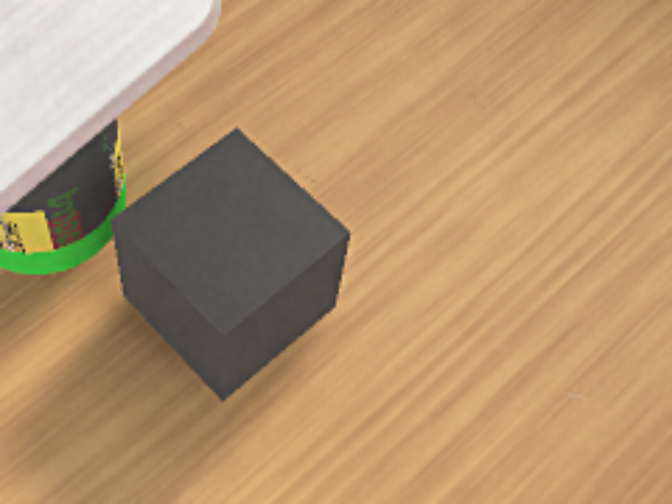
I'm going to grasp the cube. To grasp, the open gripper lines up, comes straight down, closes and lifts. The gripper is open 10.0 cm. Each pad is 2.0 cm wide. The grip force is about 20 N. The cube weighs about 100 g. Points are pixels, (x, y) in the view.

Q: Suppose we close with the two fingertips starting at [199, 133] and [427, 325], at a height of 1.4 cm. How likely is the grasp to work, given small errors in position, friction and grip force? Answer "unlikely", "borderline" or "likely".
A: borderline
